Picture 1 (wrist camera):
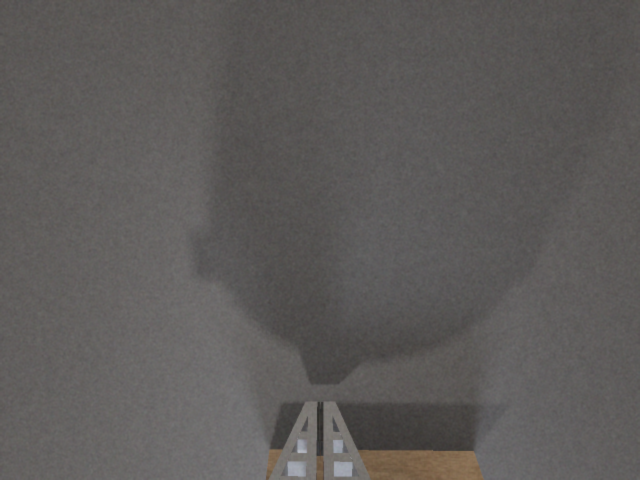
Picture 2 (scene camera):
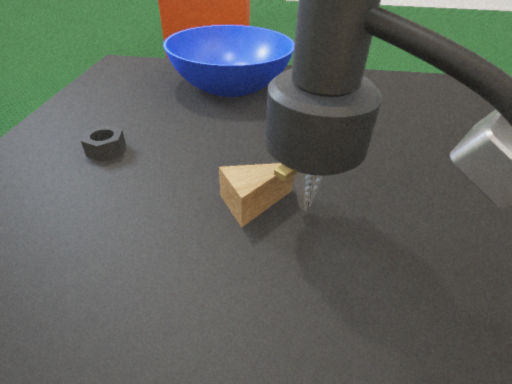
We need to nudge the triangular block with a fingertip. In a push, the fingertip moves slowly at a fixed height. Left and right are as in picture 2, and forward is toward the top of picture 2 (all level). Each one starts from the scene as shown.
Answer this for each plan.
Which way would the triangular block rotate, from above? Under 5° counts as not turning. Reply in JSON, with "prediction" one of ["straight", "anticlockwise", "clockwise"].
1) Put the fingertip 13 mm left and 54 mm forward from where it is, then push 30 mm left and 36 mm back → {"prediction": "clockwise"}
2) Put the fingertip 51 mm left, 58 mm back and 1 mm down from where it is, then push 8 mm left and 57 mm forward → {"prediction": "clockwise"}
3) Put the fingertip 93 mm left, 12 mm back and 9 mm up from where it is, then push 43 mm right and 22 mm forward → {"prediction": "straight"}
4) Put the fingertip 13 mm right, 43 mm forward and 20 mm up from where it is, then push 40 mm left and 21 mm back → {"prediction": "straight"}
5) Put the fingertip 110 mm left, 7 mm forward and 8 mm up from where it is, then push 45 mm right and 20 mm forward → {"prediction": "clockwise"}
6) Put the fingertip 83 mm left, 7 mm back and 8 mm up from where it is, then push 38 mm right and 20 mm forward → {"prediction": "straight"}
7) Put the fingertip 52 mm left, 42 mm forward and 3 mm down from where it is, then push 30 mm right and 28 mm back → {"prediction": "clockwise"}
